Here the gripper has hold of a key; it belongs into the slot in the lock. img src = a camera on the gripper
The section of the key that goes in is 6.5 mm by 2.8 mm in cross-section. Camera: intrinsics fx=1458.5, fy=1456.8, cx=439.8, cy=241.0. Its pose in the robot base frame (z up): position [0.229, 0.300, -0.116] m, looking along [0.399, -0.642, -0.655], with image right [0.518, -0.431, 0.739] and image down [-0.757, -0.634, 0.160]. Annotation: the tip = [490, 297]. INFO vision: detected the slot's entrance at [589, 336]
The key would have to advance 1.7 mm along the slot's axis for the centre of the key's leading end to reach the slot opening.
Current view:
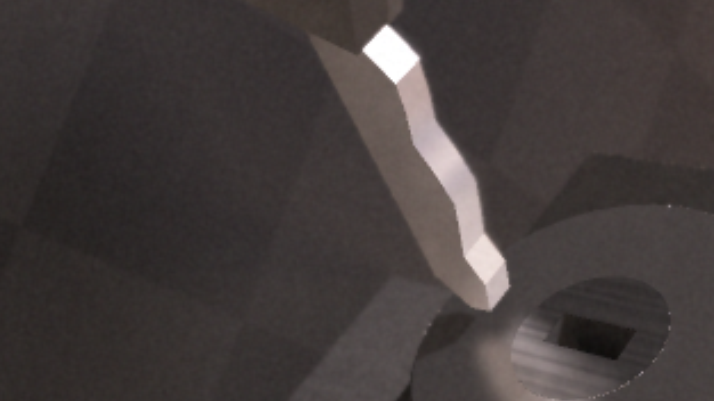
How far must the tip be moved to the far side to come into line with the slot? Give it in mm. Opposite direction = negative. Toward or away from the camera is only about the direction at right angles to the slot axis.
-7

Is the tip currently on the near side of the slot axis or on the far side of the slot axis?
far side

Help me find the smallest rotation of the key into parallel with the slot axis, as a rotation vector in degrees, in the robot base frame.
[2, 0, 2]

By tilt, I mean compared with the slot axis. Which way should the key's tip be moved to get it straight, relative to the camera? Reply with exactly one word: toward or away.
away

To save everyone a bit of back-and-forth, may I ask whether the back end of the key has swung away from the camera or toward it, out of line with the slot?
Away

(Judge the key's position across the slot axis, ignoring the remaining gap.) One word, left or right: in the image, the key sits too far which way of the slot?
left

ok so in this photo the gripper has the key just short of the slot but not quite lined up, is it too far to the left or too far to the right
too far to the left

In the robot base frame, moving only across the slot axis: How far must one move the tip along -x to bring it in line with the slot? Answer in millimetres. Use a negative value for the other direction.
0

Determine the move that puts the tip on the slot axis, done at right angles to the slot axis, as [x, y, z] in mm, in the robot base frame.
[-0.1, 0.0, 9.0]

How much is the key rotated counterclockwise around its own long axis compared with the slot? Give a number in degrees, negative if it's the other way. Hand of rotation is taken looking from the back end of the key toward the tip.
1.1

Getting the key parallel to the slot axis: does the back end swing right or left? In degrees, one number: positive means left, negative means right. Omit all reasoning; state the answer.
0.0
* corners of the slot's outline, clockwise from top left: [564, 313], [637, 331], [616, 361], [543, 341]
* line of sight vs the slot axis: 47.6°
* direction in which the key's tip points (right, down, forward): [0.38, 0.74, 0.56]
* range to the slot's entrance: 11.0 cm
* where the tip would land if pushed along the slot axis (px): [498, 312]
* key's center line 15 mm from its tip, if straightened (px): [417, 153]
